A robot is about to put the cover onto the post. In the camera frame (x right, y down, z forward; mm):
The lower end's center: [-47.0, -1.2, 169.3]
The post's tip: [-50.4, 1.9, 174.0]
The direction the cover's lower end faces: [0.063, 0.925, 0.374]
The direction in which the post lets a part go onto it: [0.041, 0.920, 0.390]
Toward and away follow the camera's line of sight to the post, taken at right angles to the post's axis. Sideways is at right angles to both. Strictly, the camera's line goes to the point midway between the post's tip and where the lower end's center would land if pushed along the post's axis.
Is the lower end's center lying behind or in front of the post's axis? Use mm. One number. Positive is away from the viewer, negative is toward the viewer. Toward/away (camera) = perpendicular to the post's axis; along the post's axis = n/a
-4
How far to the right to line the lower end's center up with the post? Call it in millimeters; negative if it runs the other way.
-2
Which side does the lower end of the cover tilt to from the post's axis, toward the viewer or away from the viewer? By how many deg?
1.3 deg toward
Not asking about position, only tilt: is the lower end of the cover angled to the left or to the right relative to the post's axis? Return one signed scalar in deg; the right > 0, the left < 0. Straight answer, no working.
0.9
